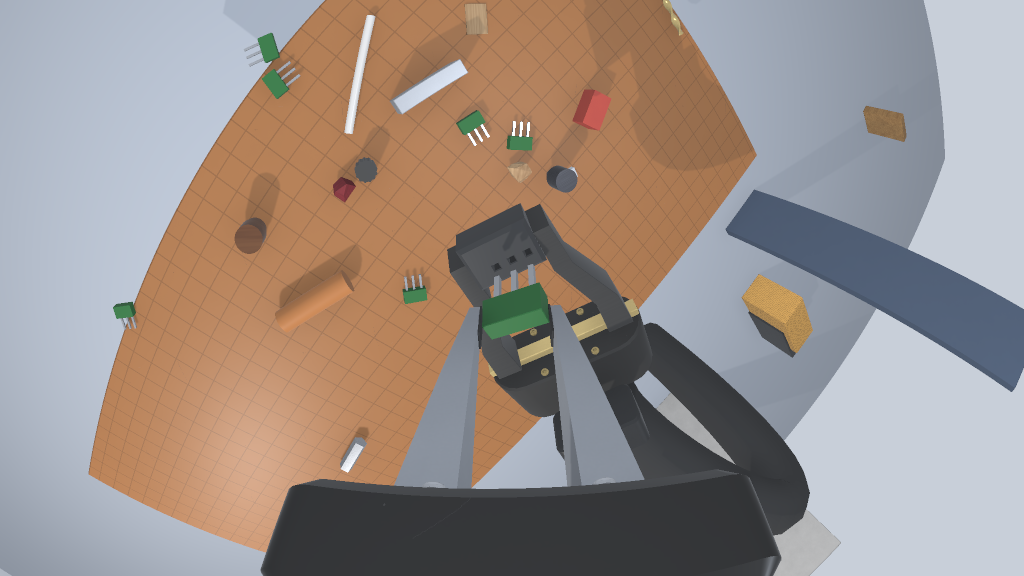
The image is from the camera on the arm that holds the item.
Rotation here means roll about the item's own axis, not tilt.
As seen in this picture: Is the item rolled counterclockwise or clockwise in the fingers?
Counterclockwise
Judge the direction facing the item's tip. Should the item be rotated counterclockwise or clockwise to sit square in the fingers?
Counterclockwise
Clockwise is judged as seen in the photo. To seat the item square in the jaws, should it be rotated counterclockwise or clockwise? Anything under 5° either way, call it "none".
Clockwise
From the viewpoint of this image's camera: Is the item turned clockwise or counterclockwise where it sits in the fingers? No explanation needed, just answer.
Counterclockwise
